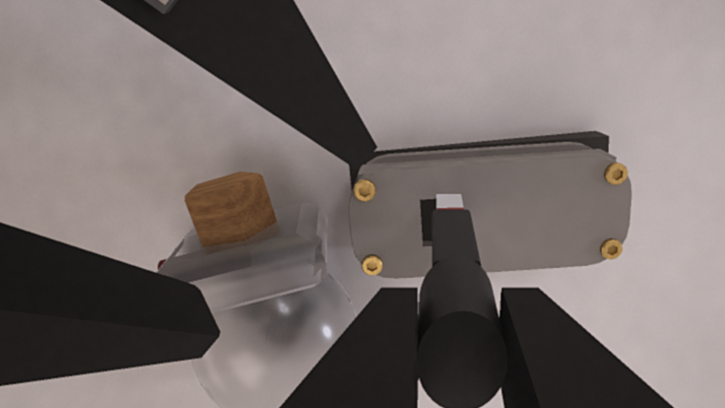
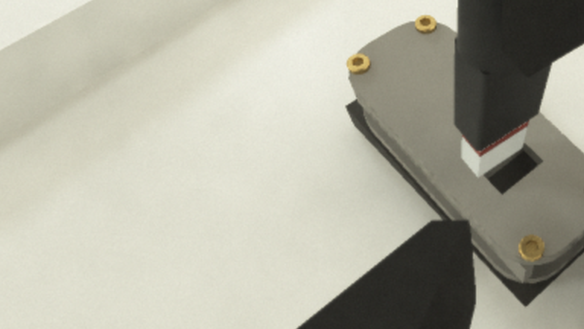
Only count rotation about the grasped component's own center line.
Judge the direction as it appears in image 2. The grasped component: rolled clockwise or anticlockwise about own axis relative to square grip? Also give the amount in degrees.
0°

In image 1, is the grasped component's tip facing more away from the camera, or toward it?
Away
